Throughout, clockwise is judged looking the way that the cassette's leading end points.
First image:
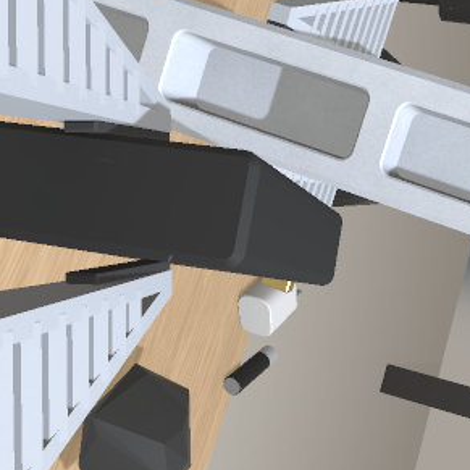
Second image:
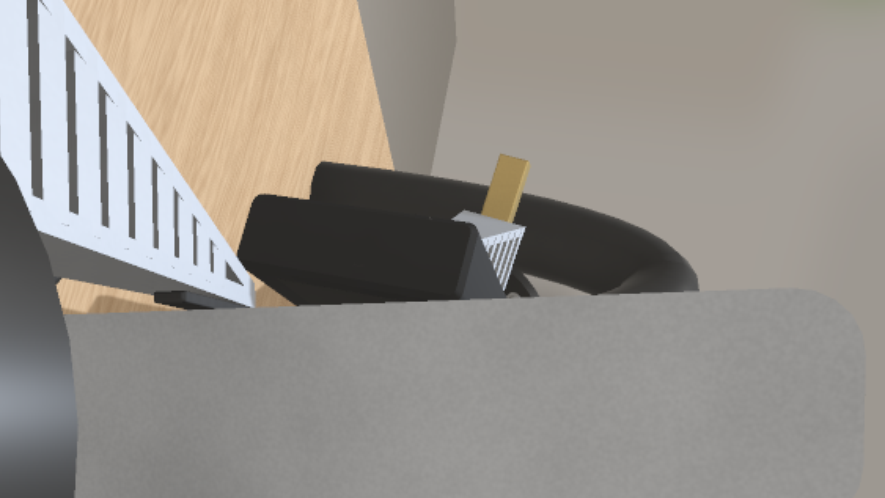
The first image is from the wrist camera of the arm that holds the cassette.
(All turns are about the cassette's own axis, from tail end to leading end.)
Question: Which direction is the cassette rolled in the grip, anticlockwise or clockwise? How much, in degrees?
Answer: 7 degrees clockwise
